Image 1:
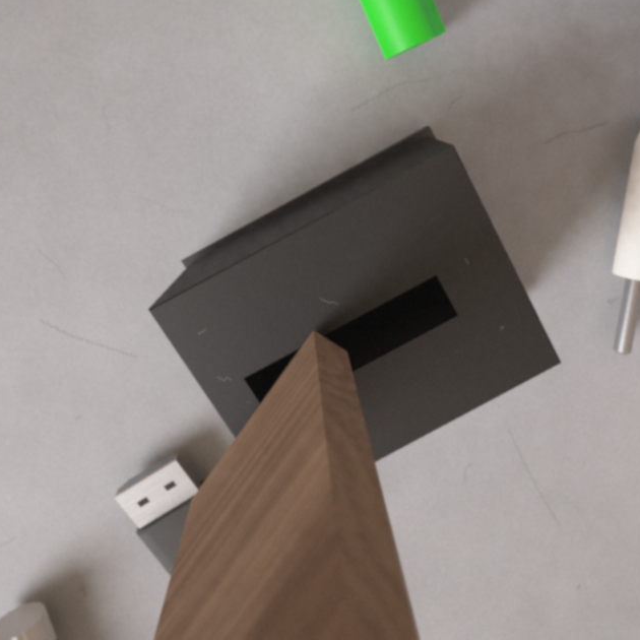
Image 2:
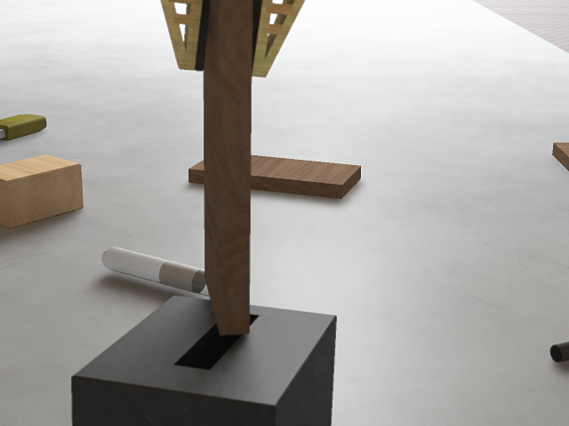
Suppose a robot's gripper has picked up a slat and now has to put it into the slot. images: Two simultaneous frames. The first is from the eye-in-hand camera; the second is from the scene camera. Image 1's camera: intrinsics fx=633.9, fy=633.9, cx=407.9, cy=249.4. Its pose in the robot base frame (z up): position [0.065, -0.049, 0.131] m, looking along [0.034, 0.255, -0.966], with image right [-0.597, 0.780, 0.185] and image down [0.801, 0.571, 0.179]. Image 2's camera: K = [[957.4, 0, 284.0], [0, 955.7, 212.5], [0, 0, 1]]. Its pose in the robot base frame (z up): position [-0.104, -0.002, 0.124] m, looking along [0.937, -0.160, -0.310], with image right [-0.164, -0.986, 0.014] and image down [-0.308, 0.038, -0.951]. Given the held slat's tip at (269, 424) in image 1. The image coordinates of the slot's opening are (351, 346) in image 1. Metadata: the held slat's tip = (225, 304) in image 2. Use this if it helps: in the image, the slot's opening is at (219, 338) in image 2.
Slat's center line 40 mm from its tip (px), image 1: (256, 599)
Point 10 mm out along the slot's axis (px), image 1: (353, 371)
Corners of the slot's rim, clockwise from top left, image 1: (243, 378), (436, 274), (458, 315), (268, 417)
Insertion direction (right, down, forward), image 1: [-0.11, -0.22, 0.97]
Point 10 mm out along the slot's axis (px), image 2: (220, 295)
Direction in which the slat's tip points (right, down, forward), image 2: [-0.02, 0.95, 0.31]
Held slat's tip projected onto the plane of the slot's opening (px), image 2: (225, 310)
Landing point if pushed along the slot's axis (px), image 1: (270, 420)
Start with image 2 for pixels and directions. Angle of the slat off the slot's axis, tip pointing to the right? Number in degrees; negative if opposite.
1
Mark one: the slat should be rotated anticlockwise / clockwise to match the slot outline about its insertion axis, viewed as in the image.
clockwise
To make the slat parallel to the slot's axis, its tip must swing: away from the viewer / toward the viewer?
Toward
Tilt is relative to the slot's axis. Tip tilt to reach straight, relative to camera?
4° toward the camera.
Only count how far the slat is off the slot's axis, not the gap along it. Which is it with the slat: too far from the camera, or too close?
Too far from the camera, 18 mm.
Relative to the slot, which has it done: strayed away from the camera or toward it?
away
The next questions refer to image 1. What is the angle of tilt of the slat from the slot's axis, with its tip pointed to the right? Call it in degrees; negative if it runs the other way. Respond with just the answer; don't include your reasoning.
-4
